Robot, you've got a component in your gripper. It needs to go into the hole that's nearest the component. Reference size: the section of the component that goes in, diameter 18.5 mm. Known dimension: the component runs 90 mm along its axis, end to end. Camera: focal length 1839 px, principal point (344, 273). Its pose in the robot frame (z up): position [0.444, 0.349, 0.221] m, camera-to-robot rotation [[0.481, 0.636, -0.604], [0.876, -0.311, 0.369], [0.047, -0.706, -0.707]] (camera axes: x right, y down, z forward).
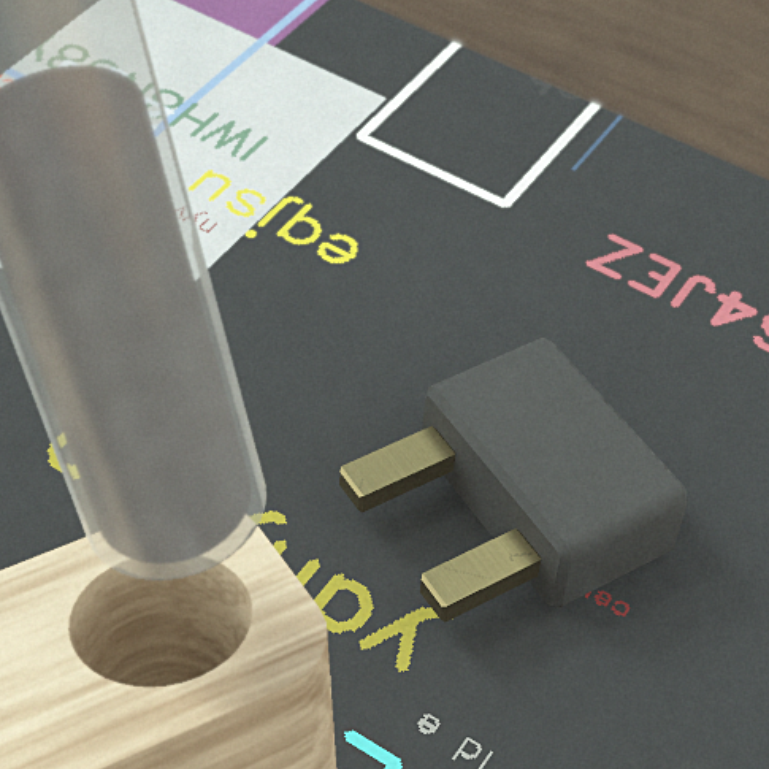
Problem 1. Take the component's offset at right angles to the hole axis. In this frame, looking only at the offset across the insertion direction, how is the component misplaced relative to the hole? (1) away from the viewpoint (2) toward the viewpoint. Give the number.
2

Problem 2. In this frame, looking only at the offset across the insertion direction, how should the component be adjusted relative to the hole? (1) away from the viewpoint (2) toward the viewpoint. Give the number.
1

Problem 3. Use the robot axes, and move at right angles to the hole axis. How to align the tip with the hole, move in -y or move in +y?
-y

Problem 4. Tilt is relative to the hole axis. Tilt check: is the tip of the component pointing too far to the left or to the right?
right

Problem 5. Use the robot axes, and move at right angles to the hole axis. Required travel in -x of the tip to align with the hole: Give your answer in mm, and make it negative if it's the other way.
+4.6

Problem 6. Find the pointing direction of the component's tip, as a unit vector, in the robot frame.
[0.13, 0.15, -0.98]

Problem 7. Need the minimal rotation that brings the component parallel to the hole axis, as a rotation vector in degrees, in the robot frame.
[-8, -3, -2]

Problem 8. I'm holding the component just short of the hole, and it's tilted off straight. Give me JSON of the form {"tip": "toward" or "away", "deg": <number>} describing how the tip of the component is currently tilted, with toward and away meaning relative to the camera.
{"tip": "away", "deg": 6}

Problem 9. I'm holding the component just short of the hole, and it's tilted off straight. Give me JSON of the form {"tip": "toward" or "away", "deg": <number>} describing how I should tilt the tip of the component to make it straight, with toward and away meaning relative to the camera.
{"tip": "toward", "deg": 6}

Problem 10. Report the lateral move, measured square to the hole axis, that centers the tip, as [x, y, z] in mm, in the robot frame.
[-4.6, -1.7, -0.9]
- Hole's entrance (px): (160, 616)
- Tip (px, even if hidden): (177, 512)
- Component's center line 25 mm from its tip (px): (120, 336)
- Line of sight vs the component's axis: 42°
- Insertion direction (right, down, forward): [0.04, 0.81, 0.58]
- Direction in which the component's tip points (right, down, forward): [0.15, 0.73, 0.67]
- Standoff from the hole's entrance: 18.2 mm
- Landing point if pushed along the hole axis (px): (193, 638)
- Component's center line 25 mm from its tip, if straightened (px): (151, 314)
